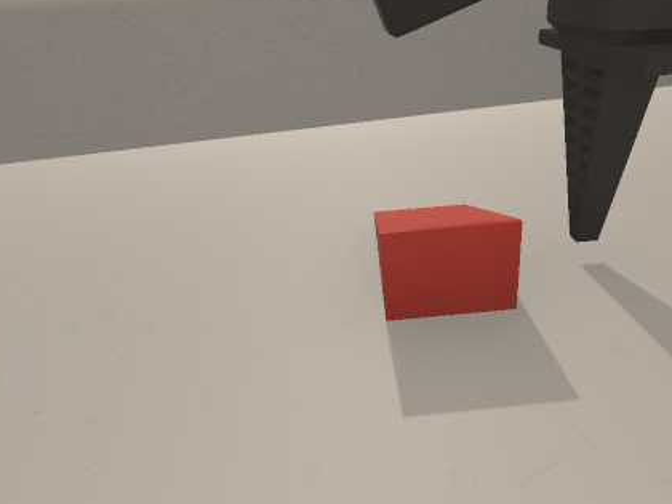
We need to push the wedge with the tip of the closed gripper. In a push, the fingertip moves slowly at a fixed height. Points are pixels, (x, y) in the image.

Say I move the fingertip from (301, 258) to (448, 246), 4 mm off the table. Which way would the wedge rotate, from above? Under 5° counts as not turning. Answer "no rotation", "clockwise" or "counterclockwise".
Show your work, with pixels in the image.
In the image, it goes mostly right.
The center of mass is at (436, 244). Projected to the push's height, it's at (437, 260).
The push's line passes above the center of mass.
Pushing right, above the center of mass, turns it clockwise.
Answer: clockwise
